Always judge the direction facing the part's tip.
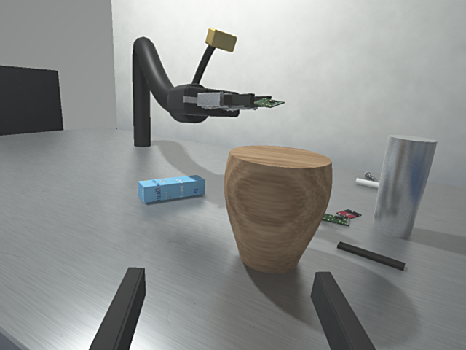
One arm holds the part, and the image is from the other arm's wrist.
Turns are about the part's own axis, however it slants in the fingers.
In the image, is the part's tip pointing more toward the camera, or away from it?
Toward
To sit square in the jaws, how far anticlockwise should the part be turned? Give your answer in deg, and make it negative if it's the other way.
-19
